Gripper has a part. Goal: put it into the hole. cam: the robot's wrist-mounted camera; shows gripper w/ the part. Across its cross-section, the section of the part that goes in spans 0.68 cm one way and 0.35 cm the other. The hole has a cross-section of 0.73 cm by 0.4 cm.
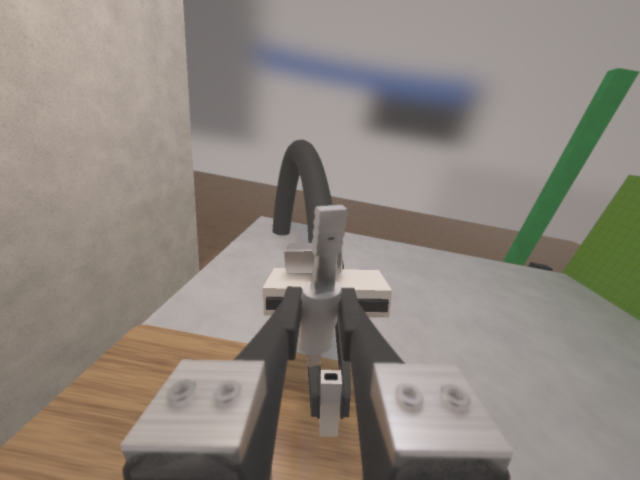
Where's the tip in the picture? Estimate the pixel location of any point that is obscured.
(313, 363)
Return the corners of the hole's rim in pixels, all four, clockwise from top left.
(324, 373), (337, 373), (337, 380), (324, 379)
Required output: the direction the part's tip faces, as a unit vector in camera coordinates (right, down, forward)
[-0.09, 0.86, 0.50]
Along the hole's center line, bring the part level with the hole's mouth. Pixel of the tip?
(313, 386)
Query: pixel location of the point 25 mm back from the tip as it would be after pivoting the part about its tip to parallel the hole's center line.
(313, 325)
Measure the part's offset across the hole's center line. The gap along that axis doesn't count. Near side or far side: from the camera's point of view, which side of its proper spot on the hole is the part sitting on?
Near side
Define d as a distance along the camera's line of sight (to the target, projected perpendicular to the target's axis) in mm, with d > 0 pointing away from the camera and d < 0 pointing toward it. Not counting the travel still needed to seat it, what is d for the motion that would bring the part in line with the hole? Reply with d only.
6.2
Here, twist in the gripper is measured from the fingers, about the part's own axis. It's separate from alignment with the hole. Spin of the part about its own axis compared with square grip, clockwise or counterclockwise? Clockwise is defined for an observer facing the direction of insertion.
Counterclockwise
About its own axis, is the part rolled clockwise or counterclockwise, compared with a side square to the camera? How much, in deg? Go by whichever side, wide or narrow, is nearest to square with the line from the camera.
27° counterclockwise
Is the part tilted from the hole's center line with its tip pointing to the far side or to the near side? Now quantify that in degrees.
5° to the far side
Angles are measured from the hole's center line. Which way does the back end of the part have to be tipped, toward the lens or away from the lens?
Away from the lens
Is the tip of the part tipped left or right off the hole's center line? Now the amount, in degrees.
4° left
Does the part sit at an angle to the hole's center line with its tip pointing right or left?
Left
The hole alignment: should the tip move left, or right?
Right
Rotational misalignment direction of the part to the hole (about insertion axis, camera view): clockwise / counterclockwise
counterclockwise
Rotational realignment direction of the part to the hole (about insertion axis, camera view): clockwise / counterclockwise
clockwise
